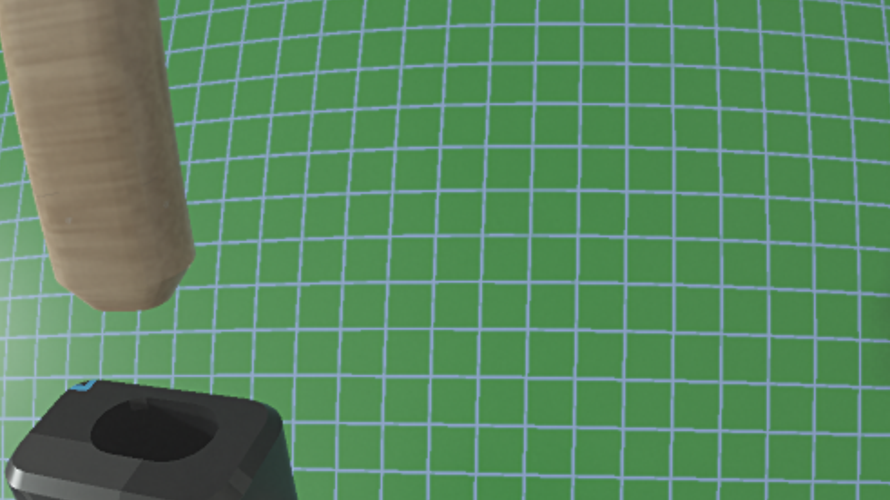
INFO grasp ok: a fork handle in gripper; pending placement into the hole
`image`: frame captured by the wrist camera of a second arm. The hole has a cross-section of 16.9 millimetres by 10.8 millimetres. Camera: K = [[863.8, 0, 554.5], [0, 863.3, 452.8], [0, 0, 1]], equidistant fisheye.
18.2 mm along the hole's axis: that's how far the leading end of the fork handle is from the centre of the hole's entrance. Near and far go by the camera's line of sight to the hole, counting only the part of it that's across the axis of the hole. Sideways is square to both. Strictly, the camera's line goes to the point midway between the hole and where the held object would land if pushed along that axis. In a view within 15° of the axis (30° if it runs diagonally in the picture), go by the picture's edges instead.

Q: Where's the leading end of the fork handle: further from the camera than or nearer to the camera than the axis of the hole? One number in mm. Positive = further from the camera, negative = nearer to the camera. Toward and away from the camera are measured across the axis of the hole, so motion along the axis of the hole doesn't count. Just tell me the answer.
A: -2

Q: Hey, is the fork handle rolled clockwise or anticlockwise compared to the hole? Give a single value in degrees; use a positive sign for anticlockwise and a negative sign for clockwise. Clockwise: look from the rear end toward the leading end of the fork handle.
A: 9

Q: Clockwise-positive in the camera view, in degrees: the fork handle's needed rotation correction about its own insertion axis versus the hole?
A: 9°

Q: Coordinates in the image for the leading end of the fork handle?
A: x=132, y=296

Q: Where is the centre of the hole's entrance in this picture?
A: x=153, y=428

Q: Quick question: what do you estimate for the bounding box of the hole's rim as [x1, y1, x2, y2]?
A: [90, 398, 218, 461]

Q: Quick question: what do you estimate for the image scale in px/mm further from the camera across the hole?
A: 4.9

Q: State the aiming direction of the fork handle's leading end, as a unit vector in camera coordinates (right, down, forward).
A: [-0.04, 0.76, 0.65]

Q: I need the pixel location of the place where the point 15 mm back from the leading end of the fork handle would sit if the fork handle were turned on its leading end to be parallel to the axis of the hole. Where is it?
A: x=103, y=164

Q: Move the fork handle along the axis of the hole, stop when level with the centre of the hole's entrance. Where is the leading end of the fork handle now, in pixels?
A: x=168, y=431

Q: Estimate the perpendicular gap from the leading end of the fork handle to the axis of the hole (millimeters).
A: 2
